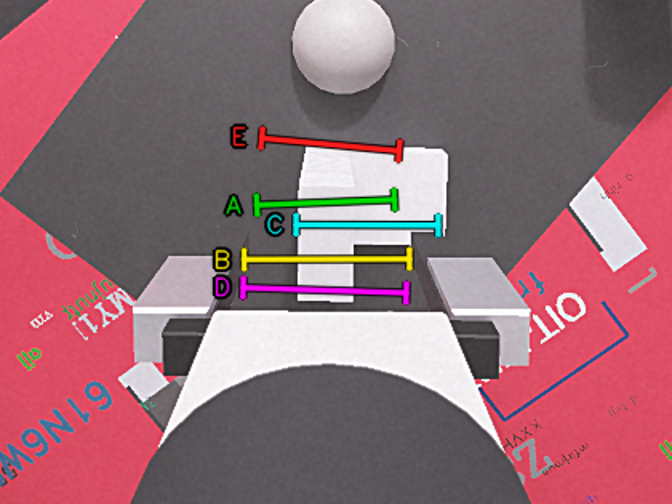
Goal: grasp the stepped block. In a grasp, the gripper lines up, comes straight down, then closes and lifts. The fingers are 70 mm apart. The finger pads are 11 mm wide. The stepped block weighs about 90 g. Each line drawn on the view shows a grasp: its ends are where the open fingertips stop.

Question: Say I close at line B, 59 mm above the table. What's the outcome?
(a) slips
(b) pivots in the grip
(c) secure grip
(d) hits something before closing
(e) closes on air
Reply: e
